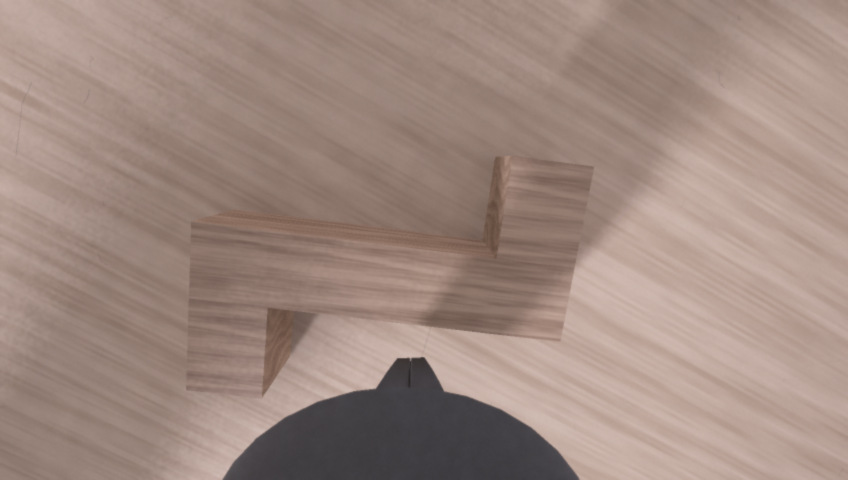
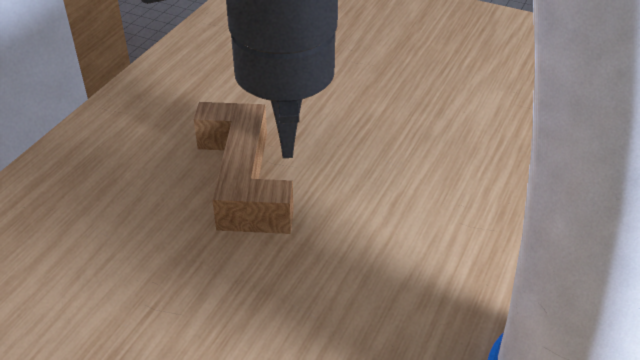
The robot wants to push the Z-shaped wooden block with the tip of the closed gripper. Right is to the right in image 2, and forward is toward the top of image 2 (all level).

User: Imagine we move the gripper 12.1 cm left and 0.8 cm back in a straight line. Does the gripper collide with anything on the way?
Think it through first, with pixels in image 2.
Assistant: Path of the gripper's tip: [287, 155] to [123, 161]
Height above the table: 1.4 cm to 1.4 cm
After 1.5 cm, a finger hits the Z-shaped wooden block at [259, 134].
Answer: Yes
